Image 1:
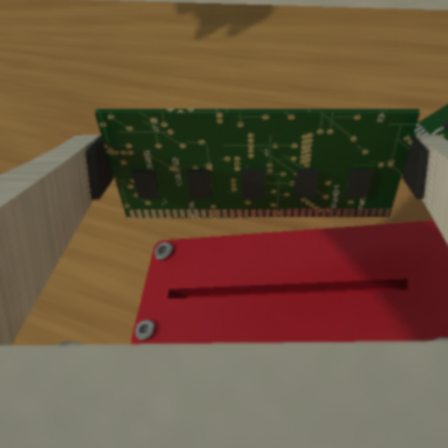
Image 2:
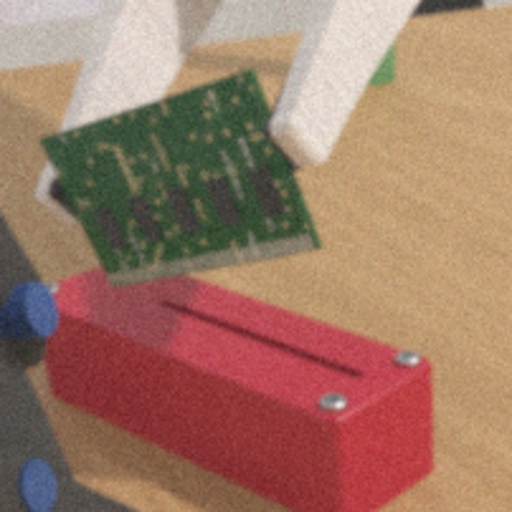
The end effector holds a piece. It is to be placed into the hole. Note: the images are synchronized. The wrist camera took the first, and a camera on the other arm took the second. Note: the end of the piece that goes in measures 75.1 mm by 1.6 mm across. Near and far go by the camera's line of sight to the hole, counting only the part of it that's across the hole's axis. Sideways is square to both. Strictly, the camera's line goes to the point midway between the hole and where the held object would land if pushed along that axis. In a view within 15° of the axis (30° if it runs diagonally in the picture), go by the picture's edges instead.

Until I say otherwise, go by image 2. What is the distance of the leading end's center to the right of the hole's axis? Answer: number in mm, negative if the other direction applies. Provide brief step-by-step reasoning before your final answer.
Leading end at [209, 269], hole at [254, 336]
Gap along the axis ≈ 23.3 mm
Pushed straight in, it lands at [221, 353]
Its miss has a component of 34.7 px to the left
Scale that way ≈ 3.8 px/mm
Offset = 34.7 / 3.8 = 9.1 mm
Final answer: -9.1
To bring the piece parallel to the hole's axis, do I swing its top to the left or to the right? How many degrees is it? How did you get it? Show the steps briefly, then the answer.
Leading end at [209, 269]
30 mm back along its center line: [156, 151]
If it were straight, that would be at [191, 148]
The difference has a component of 35.5 px to the left
At about 4.35 px/mm, that's 35.5 / 4.35 = 8.2 mm
Its top leans asin(8.2 / 30) = 16° that way, so its leading end points to the right
Final answer: Right, 16°
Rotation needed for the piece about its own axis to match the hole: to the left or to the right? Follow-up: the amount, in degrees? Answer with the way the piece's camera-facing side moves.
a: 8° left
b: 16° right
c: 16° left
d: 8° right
a
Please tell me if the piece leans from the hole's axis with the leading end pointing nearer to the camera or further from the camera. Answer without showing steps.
Nearer
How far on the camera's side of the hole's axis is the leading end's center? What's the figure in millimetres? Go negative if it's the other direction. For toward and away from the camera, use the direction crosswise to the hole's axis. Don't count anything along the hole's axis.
+8.1
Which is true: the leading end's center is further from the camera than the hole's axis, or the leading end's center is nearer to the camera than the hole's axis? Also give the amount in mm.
Nearer, 8.1 mm
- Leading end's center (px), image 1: [258, 215]
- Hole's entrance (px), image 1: [279, 289]
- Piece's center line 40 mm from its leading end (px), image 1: [258, 111]
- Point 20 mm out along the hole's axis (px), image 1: [258, 258]
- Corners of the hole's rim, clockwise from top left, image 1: [169, 288], [407, 278], [408, 289], [166, 299]
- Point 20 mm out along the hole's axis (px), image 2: [245, 266]
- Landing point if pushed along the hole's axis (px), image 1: [282, 254]
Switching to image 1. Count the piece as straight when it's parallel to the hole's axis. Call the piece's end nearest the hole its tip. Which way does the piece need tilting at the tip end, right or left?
Right
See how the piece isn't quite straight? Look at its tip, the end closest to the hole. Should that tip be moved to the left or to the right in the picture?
Right
